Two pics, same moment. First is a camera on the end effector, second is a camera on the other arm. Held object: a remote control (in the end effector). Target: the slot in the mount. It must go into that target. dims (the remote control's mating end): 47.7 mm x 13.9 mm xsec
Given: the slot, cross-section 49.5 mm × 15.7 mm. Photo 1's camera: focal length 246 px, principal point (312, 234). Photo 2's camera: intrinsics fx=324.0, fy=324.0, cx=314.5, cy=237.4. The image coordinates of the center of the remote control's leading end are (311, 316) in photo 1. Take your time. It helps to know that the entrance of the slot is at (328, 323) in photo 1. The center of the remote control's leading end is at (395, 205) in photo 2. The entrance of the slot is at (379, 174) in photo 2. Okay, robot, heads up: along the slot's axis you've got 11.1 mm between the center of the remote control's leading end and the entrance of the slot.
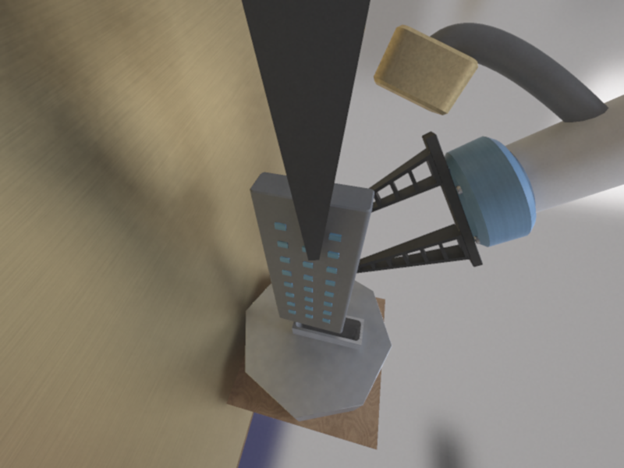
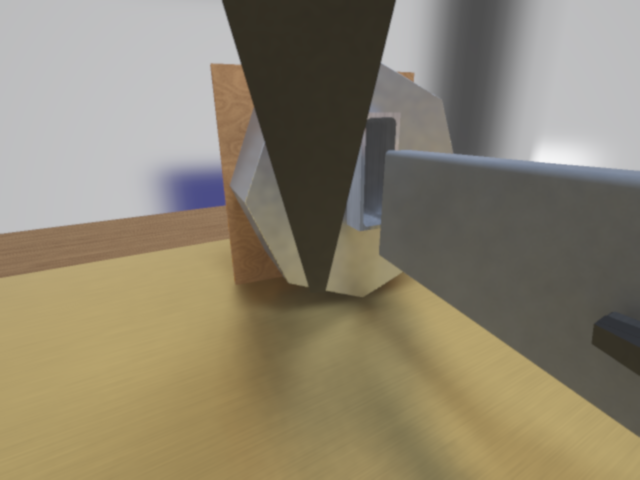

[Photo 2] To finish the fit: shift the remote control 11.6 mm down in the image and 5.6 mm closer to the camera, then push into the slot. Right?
No. That move goes the wrong way. Swing the remote control's rear end 3° farther from the camera, pivoting on its leading end. Move the remote control 11.6 mm up in the image and 5.6 mm closer to the camera. Then push it straight in.
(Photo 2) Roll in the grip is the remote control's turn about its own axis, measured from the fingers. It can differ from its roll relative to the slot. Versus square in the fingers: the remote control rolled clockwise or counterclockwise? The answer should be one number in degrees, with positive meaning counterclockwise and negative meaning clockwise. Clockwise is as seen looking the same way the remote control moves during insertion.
-16
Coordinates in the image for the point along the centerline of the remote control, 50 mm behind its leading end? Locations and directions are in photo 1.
(311, 281)
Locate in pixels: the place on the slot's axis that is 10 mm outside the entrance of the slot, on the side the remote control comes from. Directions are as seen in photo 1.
(328, 318)
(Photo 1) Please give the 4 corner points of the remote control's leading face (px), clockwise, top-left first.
(285, 301), (344, 316), (341, 333), (279, 317)
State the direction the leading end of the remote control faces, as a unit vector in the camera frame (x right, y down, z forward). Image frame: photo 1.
[0.00, 0.67, 0.74]
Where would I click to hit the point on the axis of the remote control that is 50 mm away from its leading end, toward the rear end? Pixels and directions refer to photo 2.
(481, 238)
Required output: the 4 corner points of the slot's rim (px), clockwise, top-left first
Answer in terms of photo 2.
(365, 117), (396, 117), (391, 223), (363, 227)
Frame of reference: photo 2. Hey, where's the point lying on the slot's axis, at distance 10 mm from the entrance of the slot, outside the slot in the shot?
(391, 176)
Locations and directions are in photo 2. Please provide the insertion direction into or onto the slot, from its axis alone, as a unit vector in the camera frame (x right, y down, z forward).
[-0.36, -0.29, 0.89]
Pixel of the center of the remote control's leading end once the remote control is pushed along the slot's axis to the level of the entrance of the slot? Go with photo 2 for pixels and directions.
(381, 200)
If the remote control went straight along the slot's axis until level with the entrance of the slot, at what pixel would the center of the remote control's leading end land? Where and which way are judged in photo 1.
(311, 322)
